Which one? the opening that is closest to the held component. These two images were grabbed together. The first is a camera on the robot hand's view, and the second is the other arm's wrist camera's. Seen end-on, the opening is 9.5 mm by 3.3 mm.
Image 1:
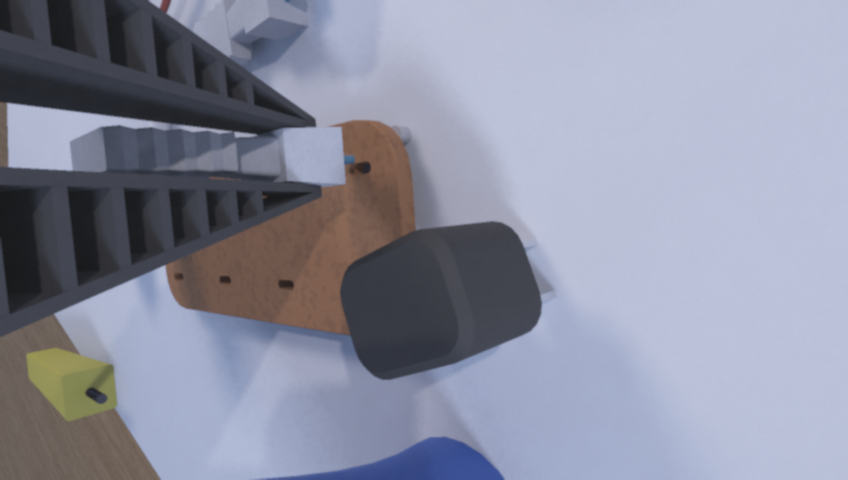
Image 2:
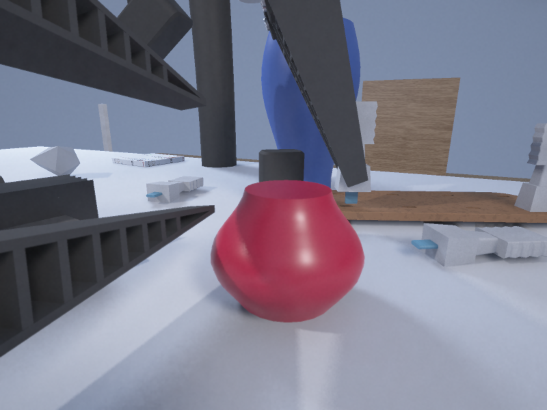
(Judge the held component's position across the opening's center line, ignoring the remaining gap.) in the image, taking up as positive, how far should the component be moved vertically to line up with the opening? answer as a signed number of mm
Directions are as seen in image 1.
-2.1 mm
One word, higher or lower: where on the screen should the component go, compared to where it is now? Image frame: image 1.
lower
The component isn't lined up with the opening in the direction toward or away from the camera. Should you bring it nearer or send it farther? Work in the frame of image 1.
Nearer
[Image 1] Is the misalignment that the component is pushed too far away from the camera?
Yes
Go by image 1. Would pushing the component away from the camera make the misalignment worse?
Yes
